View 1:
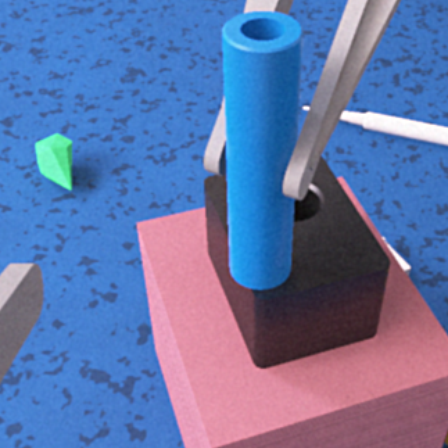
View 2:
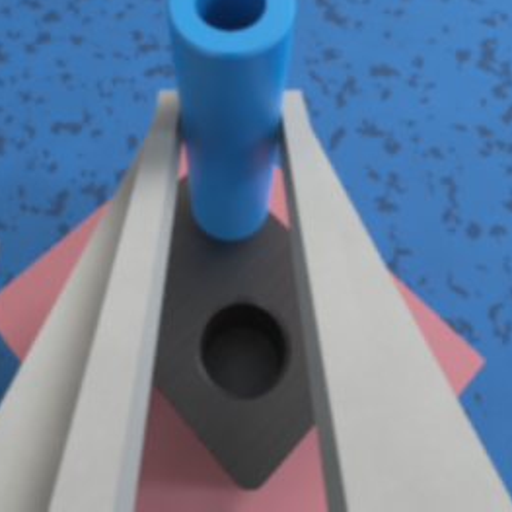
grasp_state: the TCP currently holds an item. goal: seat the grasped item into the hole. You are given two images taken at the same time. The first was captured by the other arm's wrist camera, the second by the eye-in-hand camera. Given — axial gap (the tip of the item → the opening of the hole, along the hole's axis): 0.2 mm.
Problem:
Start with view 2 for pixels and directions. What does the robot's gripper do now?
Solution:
Move the item 4 mm right and 31 mm toward the camera. Then push it straight in.
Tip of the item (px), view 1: (260, 266)
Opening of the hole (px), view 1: (293, 200)
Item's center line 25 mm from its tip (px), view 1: (261, 202)
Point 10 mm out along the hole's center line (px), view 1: (294, 176)
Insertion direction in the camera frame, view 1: [-0.01, 0.72, 0.70]
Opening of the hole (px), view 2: (242, 346)
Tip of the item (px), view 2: (230, 202)
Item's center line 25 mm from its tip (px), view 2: (230, 157)
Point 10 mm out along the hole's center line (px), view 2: (243, 337)
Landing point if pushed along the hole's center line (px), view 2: (230, 202)
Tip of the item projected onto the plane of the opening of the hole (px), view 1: (260, 267)

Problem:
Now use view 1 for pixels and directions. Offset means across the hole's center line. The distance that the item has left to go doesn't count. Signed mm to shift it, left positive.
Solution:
-9 mm

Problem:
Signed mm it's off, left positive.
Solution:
9 mm
